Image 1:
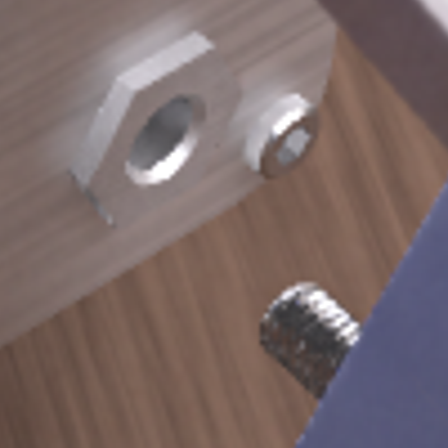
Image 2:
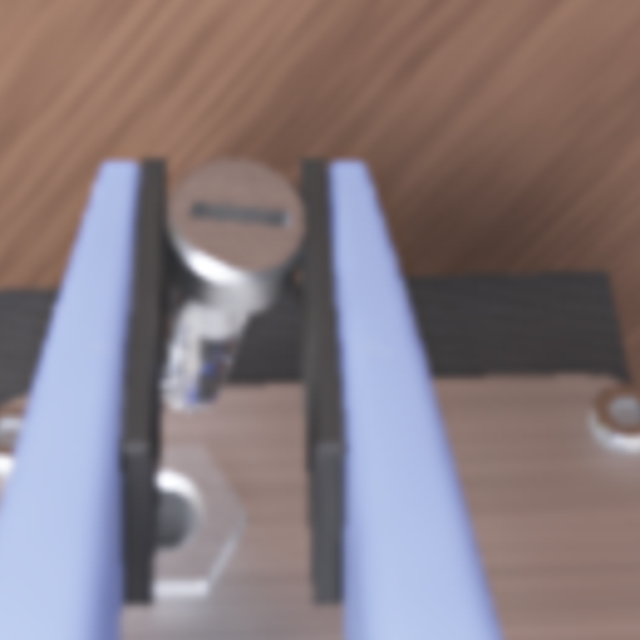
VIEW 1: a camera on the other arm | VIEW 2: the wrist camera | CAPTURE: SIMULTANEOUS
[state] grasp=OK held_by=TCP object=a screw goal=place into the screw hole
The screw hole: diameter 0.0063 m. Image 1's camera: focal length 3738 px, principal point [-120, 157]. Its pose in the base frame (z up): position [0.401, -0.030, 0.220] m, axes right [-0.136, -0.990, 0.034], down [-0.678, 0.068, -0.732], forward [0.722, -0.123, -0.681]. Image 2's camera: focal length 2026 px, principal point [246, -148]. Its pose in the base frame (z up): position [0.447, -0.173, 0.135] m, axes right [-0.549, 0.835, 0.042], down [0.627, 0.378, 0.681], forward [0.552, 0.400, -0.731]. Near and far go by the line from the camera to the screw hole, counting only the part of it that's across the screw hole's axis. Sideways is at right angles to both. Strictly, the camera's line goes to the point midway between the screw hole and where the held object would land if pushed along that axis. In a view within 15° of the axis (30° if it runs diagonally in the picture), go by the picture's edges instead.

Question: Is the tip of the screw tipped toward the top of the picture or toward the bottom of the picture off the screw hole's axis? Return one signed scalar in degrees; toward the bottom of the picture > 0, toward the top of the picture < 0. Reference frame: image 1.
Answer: -4
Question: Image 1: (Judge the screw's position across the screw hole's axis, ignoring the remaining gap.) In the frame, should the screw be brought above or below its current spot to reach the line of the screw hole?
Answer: Above
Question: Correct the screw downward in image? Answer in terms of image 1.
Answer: No
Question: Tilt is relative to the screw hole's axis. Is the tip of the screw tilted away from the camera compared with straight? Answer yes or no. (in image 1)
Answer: yes
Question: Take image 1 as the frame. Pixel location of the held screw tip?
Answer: [291, 316]
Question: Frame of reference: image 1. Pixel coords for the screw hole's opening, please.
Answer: [167, 139]
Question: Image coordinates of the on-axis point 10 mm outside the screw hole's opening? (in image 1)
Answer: [266, 215]
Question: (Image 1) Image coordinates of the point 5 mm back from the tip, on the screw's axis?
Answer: [334, 357]
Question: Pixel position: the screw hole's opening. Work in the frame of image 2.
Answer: [161, 513]
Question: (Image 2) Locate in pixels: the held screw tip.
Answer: [189, 380]
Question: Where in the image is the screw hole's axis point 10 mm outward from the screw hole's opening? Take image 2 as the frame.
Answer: [159, 455]
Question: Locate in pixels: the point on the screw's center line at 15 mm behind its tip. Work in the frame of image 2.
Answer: [216, 292]
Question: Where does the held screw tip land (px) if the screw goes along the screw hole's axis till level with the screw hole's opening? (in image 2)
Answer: [191, 474]
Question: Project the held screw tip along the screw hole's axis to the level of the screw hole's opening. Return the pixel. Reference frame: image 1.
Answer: [134, 194]
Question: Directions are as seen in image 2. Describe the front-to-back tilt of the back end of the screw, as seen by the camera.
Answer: Leaning toward the camera
